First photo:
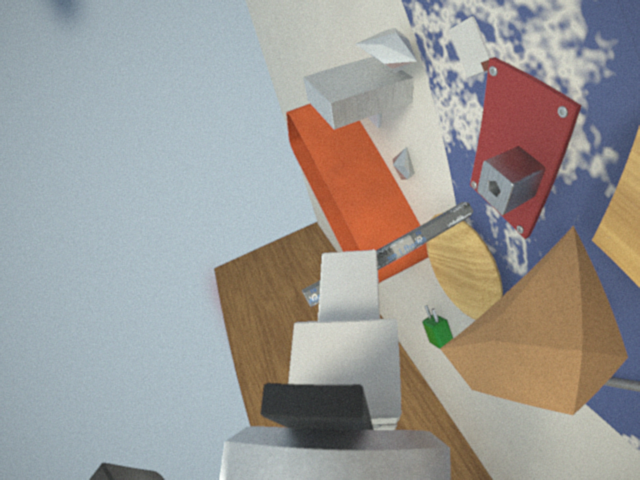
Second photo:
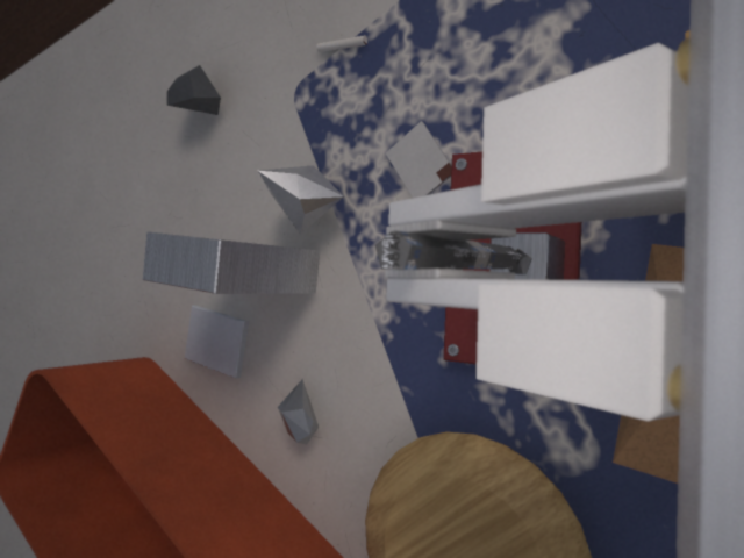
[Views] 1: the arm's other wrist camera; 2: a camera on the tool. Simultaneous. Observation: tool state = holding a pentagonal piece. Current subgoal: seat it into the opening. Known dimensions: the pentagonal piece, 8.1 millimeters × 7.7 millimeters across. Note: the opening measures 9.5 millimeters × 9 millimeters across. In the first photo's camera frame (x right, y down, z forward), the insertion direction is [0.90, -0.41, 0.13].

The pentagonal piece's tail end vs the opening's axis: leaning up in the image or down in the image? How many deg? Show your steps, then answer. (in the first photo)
Tip at (468, 208)
50 mm back along its center line: (381, 257)
If it were straight, that would be at (379, 252)
The difference has a component of 5.6 px down in the image
At about 2.33 px/mm, that's 5.6 / 2.33 = 2.4 mm
Its tail end leans asin(2.4 / 50) = 3° that way, so its tip points up in the image
=> down, 3 degrees
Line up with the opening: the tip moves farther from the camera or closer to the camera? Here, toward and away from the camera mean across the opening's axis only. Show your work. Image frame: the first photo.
The first photo: tip at (468, 208), opening at (493, 188)
The second photo: tip at (510, 259), opening at (517, 262)
Let g be the gap along the axis, d the offset away from the first photo's camera, and s the offset downward in the first photo
s ≈ 2.9 mm
In the first photo it looks 15.5 mm out along the axis: 0.78 g + 0.62 d - 0.01 s = 15.5
In the second photo it looks -0.8 mm across the axis (down is positive): 0.91 d + 0.42 s = -0.8
Solving: g = 21.7 mm, d = -2.2 mm
=> farther
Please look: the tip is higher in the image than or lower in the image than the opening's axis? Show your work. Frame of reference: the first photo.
Tip at (468, 208), opening at (493, 188)
Gap along the axis ≈ 21.7 mm
Pushed straight in, it lands at (498, 192)
Its miss has a component of 5.6 px down in the image
Scale that way ≈ 1.97 px/mm
Offset = 5.6 / 1.97 = 2.8 mm
=> lower
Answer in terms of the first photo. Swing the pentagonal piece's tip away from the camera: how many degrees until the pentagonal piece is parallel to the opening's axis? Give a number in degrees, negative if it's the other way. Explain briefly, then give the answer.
If it were straight, the pentagonal piece would be seen about 57° from end-on
It's seen about 58° from end-on
Its tail end leans 58 - 57 = 1° farther from the camera, so its tip points closer to the camera
=> +1
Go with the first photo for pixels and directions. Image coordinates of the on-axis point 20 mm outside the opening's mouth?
(465, 202)
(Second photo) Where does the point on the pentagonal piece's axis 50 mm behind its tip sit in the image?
(457, 255)
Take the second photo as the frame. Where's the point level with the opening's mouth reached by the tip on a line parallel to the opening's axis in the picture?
(527, 262)
